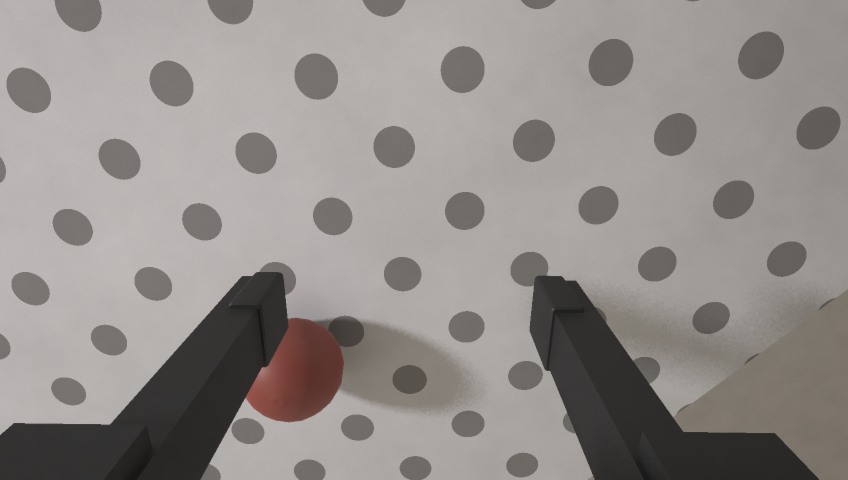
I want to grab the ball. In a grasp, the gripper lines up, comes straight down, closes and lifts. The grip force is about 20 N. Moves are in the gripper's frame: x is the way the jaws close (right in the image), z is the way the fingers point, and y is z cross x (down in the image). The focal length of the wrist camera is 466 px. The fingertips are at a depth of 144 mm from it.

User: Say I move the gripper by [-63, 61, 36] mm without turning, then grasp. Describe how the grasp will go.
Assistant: It's held firmly, and lifts cleanly.

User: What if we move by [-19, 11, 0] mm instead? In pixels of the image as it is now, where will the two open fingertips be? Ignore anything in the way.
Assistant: [230, 331] and [469, 334]

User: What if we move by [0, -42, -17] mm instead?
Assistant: [252, 180] and [561, 184]

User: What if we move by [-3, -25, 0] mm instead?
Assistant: [267, 224] and [528, 227]

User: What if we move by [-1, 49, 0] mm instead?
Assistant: [294, 426] and [514, 429]
